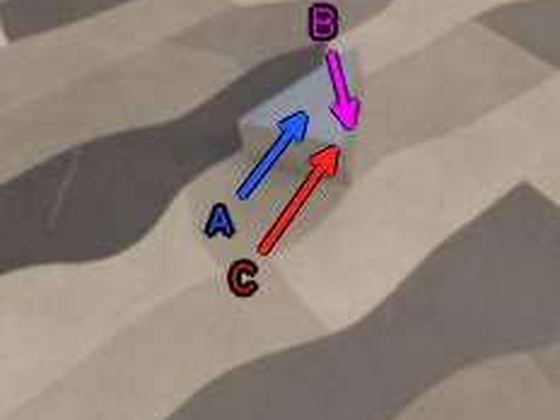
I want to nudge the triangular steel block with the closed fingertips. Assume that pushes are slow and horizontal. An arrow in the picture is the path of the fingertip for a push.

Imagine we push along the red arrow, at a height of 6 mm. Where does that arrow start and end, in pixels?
From (262, 250) to (332, 151)

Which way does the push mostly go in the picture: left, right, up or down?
up

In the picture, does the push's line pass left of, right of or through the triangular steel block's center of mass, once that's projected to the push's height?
Right of it

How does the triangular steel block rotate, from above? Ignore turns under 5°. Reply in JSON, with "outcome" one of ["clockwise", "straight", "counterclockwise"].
{"outcome": "counterclockwise"}
